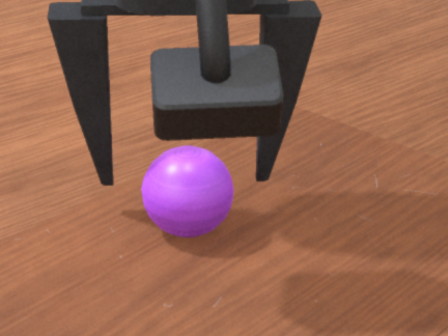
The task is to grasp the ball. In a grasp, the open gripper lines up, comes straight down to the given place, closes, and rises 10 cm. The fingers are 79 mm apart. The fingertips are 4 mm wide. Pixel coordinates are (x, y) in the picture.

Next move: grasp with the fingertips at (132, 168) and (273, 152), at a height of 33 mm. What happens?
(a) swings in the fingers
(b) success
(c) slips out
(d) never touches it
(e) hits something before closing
c
